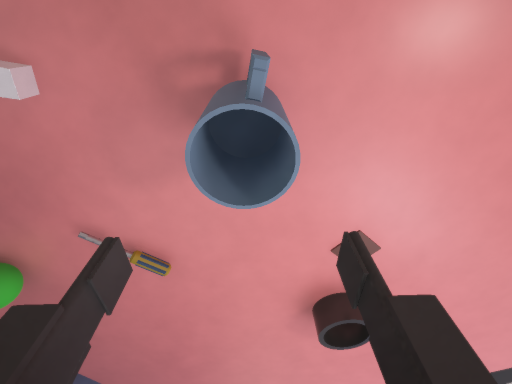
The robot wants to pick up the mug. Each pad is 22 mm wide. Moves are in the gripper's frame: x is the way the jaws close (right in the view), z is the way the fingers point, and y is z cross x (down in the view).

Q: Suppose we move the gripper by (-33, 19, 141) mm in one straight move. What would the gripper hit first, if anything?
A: The mug

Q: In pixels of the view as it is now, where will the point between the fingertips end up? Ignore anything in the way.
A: (209, 160)

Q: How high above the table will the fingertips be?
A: 41 mm

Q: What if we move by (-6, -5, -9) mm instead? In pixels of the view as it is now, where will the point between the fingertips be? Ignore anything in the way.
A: (217, 258)

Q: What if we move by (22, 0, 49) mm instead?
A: (273, 192)

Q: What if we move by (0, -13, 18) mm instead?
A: (234, 205)

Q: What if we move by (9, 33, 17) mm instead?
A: (253, 270)
